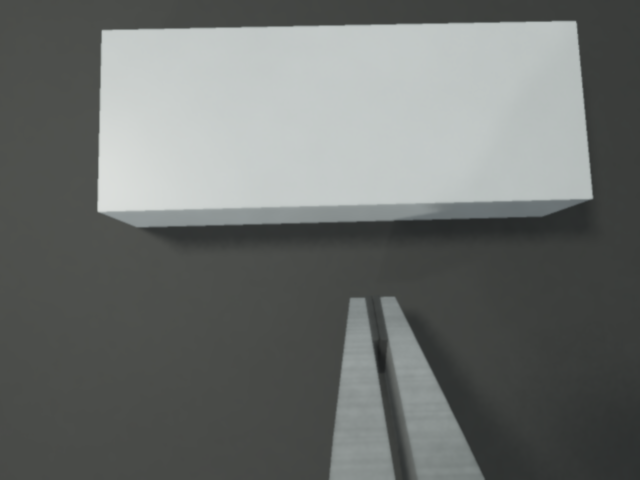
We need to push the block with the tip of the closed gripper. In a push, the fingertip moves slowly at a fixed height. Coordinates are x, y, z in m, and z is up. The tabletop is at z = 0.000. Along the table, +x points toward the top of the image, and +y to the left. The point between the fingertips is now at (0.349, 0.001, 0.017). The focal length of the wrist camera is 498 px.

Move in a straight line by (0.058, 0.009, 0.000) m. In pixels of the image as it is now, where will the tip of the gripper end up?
(342, 133)

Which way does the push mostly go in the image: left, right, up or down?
up

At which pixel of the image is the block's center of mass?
(341, 131)

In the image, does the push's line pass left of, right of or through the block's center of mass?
Through it

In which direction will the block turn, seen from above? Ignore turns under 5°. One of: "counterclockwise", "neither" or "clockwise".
neither

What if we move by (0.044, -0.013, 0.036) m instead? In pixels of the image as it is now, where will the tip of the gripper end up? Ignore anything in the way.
(435, 142)

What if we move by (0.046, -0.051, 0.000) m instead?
(525, 171)
